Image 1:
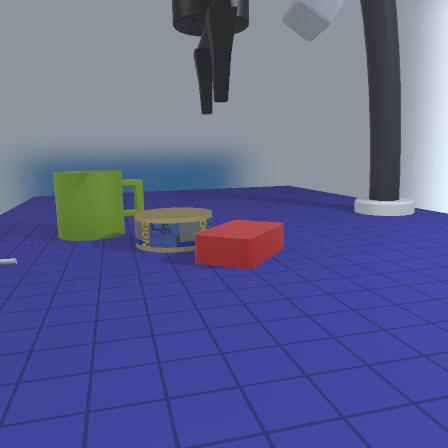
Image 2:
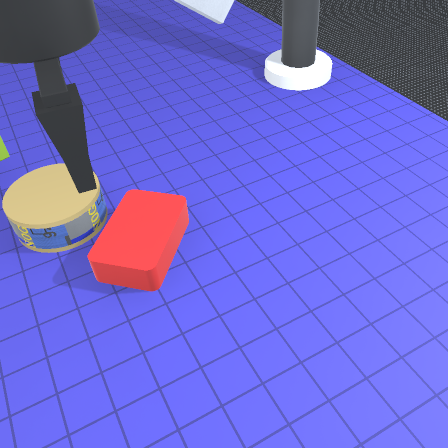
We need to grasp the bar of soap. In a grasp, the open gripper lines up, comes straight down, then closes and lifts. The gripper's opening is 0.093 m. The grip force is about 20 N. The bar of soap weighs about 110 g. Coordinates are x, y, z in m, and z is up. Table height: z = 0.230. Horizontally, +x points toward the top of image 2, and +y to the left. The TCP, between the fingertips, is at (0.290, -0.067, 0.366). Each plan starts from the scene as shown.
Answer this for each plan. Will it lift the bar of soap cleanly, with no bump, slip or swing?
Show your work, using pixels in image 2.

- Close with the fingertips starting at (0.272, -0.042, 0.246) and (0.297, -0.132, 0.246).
Open fingertips: (80, 286) and (196, 259)
Their height above the table: 0.016 m
Way in: clear.
The fingers overlap it by 0.010 m from their tips.
They meet a corner or a slope.
That's too steep for friction to hold.
Answer: No.

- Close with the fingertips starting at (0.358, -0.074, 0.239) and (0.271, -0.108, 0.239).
Open fingertips: (137, 216) and (166, 290)
Their height above the table: 0.009 m
Way in: a finger hits the bar of soap at (130, 203).
Answer: No.
